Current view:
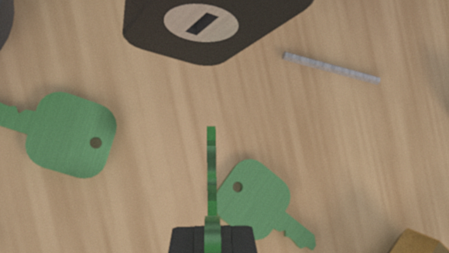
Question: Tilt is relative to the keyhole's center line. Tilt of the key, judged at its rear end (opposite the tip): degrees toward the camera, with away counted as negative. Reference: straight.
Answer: -2°
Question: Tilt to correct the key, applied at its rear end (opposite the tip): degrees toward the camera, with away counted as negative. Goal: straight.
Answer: 2°
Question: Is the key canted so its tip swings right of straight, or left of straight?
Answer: Left
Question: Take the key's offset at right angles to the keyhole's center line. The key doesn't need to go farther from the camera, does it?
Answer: No, it doesn't.
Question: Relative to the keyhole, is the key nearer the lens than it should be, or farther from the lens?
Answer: Farther
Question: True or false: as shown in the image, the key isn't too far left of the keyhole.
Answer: True
